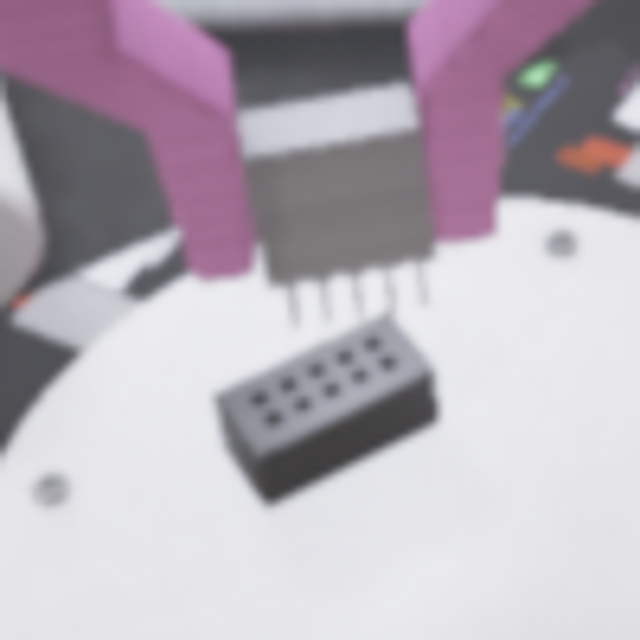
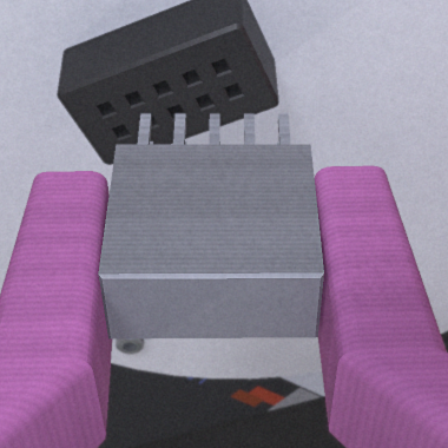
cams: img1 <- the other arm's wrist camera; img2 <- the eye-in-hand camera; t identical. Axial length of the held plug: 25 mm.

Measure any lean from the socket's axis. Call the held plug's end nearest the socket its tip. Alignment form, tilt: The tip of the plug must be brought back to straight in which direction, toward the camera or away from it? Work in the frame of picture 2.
The tip must be brought back 3° toward the camera.
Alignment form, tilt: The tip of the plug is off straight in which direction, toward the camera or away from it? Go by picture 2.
The tip is off straight by 3° away from the camera.
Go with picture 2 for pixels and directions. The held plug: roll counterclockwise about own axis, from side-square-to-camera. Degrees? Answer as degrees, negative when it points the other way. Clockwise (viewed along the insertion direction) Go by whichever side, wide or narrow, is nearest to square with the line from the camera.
2
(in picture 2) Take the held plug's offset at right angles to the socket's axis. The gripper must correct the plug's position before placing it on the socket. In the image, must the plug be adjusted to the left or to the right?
To the left
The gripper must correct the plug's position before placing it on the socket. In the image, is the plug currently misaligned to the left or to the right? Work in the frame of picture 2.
To the right
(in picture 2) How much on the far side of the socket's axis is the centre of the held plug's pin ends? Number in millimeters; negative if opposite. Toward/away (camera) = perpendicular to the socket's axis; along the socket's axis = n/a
-2.4
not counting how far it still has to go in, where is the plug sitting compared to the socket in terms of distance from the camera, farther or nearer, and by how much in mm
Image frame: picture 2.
nearer, 2.4 mm
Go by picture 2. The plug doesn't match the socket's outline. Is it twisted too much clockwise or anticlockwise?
clockwise
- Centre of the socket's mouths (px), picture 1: (324, 380)
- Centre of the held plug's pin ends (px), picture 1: (360, 304)
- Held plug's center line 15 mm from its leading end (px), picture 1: (341, 196)
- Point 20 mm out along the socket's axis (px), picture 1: (303, 246)
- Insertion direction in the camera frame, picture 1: [0.04, 0.84, 0.54]
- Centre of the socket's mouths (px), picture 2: (169, 101)
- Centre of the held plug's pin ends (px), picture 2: (215, 132)
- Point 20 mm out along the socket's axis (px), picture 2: (166, 229)
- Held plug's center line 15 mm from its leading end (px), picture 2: (213, 228)
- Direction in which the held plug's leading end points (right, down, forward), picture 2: [-0.03, -0.72, 0.69]
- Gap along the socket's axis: 8.2 mm
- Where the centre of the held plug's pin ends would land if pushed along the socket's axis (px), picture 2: (213, 83)
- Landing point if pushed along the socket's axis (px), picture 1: (367, 358)
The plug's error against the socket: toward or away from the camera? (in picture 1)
Away
